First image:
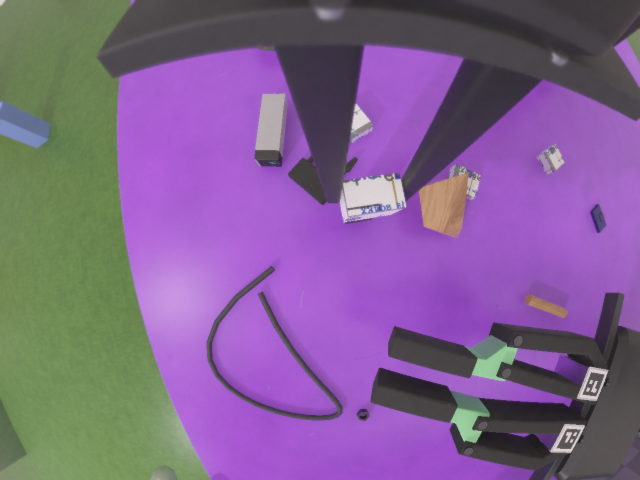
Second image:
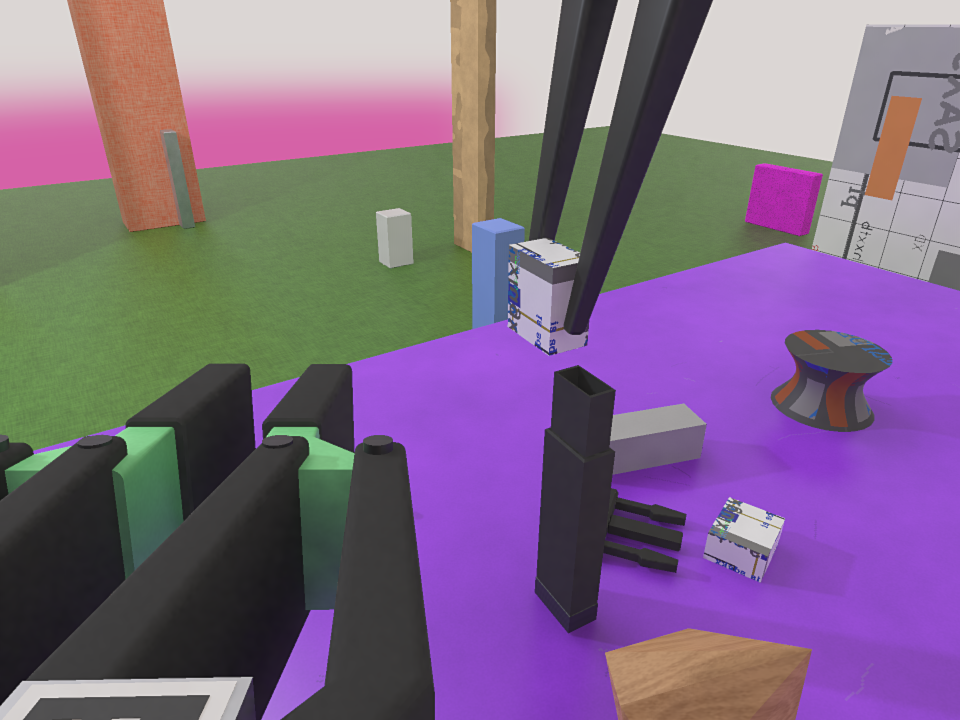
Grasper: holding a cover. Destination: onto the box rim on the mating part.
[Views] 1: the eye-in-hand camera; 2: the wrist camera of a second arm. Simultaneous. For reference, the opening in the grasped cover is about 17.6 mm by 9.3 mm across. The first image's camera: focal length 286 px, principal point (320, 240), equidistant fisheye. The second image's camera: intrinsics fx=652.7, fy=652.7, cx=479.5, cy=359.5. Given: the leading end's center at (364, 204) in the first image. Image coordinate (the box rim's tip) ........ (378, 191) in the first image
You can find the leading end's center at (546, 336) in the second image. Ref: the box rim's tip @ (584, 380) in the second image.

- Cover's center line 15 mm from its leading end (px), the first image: (370, 198)
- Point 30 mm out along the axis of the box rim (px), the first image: (392, 175)
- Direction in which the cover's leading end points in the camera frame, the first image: [0.01, 0.03, 1.00]
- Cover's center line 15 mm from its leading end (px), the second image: (548, 286)
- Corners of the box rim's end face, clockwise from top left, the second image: (554, 371), (578, 364), (615, 390), (590, 397)
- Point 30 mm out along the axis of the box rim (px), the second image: (593, 279)
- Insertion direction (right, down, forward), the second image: [0.00, 0.89, 0.46]
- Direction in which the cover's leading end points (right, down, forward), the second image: [0.01, 0.88, 0.47]
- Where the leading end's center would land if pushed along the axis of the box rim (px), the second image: (544, 371)
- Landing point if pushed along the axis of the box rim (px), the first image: (361, 208)
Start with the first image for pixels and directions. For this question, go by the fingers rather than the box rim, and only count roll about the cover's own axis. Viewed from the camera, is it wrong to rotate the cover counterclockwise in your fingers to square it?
Yes
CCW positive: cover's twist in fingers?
+8.9°
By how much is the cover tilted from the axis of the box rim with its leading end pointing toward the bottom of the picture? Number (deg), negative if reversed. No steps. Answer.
-0.7
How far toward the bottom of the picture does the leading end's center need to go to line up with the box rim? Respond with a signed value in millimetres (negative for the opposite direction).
-8.3
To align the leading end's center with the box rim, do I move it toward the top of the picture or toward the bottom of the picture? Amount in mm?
8.3 mm up
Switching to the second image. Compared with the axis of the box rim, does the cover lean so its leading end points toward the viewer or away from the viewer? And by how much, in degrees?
0.7° away
